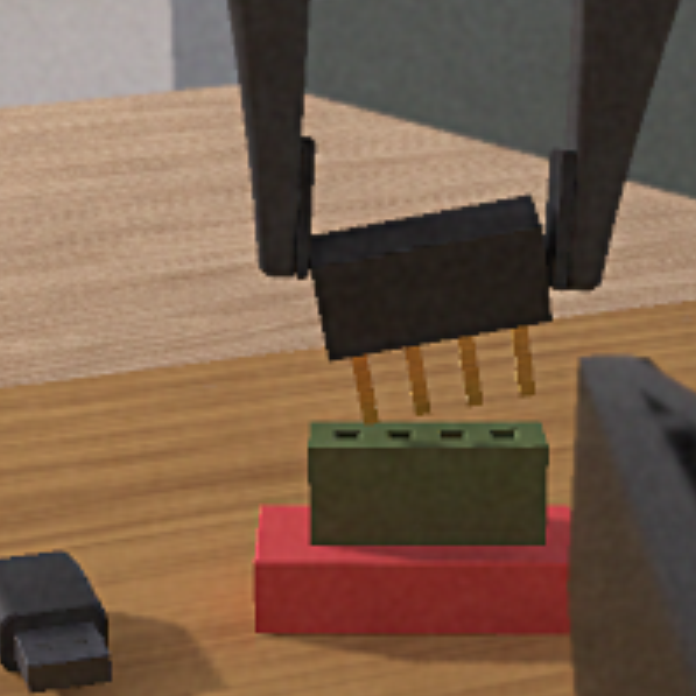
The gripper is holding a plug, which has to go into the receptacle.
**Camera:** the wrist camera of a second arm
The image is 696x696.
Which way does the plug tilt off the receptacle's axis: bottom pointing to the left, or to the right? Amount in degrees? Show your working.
Bottom at (448, 406)
30 mm back along its center line: (422, 241)
If it were straight, that would be at (450, 213)
The difference has a component of 27.4 px to the left
At about 6.92 px/mm, that's 27.4 / 6.92 = 4.0 mm
Its back end leans asin(4.0 / 30) = 8° that way, so its bottom points to the right
Answer: 8 degrees right

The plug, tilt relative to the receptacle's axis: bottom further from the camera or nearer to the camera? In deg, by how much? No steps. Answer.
20 degrees further

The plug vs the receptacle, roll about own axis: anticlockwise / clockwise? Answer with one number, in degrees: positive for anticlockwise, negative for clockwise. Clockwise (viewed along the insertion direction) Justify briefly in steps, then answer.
Across its bottom, its midline runs from (363, 421) to (534, 390)
Matched to the receptacle, that would run from (362, 417) to (535, 393)
So it's rolled about 4° anticlockwise
Answer: 4

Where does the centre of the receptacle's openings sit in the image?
(426, 434)

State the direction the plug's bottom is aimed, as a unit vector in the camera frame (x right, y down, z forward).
[0.20, 0.79, 0.58]

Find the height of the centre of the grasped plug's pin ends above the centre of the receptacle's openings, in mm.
5.0

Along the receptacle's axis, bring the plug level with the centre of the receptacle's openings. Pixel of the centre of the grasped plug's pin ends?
(448, 436)
